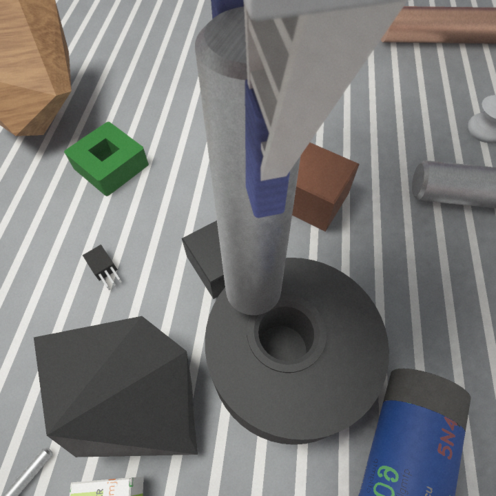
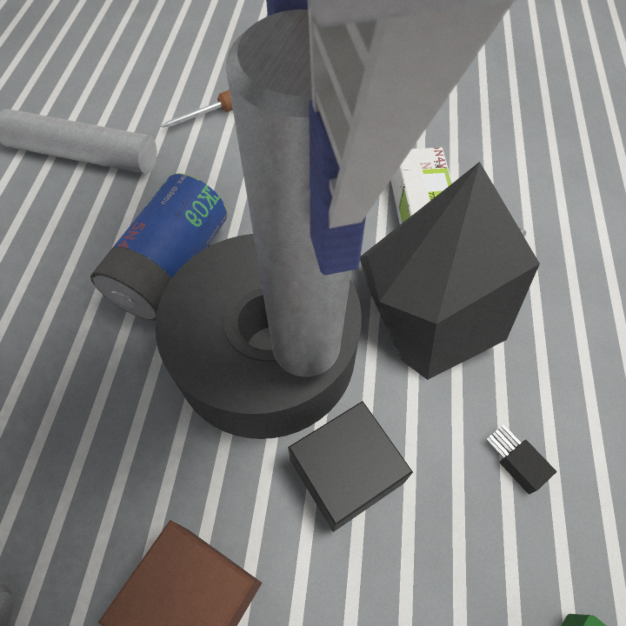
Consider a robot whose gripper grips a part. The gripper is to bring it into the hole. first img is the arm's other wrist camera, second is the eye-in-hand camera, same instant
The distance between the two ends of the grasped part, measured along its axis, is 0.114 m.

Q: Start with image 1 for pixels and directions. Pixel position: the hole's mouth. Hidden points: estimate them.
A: (286, 331)

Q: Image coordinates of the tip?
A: (253, 291)

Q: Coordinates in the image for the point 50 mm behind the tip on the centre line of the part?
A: (253, 224)

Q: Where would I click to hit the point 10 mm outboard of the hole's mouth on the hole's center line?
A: (288, 323)

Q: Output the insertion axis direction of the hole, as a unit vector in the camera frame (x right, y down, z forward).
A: [0.00, 0.49, 0.87]

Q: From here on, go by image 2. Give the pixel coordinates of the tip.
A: (306, 346)

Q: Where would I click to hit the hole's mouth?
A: (269, 318)

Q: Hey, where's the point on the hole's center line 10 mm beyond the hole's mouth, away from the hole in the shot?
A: (266, 305)

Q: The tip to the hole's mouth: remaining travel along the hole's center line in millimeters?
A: 8 mm

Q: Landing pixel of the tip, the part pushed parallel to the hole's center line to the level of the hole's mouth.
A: (306, 355)

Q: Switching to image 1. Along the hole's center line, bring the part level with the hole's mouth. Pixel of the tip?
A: (253, 298)

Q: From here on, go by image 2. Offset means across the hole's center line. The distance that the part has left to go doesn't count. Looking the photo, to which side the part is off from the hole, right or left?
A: Right

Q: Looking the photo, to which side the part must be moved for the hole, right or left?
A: Left

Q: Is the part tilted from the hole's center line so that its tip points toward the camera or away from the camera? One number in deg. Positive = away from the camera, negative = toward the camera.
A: 3

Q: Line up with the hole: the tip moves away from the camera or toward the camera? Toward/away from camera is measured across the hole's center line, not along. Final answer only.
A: Away
